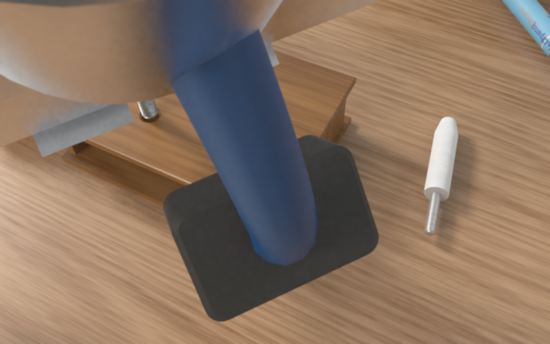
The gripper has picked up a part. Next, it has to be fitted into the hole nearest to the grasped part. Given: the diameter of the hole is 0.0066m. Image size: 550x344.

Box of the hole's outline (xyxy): [141, 108, 158, 121]
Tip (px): [149, 112]
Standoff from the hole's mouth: 1.2 mm
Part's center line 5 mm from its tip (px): [146, 104]
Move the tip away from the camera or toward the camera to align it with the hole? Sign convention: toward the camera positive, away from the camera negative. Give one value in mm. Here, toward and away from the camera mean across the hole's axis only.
-0.1
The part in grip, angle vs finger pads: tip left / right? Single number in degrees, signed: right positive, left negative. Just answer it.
-2
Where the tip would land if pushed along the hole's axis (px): [150, 114]
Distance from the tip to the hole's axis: 0.1 mm
